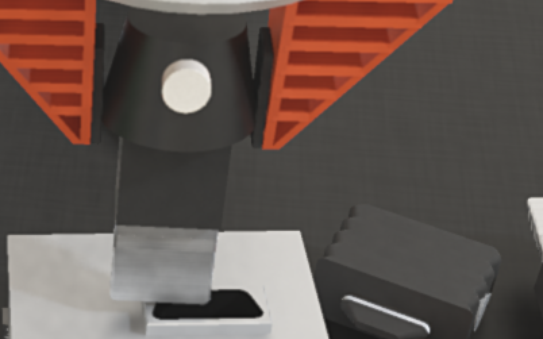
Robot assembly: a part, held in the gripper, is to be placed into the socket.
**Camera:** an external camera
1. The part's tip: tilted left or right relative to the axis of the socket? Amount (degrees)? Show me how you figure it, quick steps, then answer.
Tip at [158, 292]
50 mm back along its center line: [176, 117]
If it were straight, that would be at [172, 126]
The difference has a component of 3.3 px right
At about 4.29 px/mm, that's 3.3 / 4.29 = 0.8 mm
Its tail end leans asin(0.8 / 50) = 1° that way, so its tip points left
So: left, 1 degree
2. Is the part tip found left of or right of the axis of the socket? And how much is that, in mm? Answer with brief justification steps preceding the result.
Tip at [158, 292], socket at [206, 304]
Gap along the axis ≈ 1.6 mm
Pushed straight in, it lands at [158, 297]
Its miss has a component of 48.3 px left
Scale that way ≈ 3.94 px/mm
Offset = 48.3 / 3.94 = 12.3 mm
So: left, 12.3 mm
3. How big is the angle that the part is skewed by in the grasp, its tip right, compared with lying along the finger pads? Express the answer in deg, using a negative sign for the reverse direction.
-1
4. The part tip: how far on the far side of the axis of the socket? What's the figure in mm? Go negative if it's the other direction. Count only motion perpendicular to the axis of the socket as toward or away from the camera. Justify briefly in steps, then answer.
Tip at [158, 292], socket at [206, 304]
Gap along the axis ≈ 1.6 mm
Pushed straight in, it lands at [158, 297]
Its miss has a component of 2.4 px away from the camera
Scale that way ≈ 2.48 px/mm
Offset = 2.4 / 2.48 = 1.0 mm
So: 1.0
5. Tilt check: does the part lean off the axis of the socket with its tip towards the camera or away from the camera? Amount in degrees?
towards, 5 degrees
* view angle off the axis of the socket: 51 degrees
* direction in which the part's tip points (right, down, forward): [-0.02, 0.78, 0.62]
